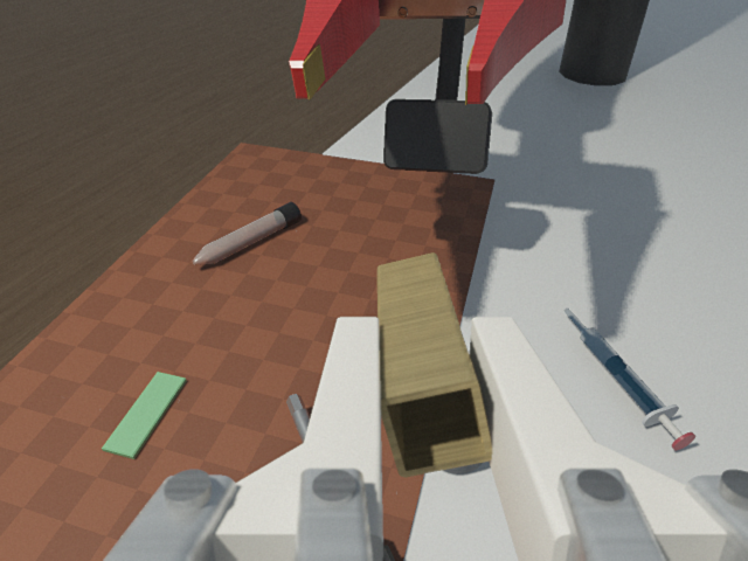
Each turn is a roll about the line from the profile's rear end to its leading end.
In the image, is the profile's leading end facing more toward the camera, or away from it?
away
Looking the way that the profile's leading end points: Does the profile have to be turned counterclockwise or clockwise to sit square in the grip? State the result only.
clockwise
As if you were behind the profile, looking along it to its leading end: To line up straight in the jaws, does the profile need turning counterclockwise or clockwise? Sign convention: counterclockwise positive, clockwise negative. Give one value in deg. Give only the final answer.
-14
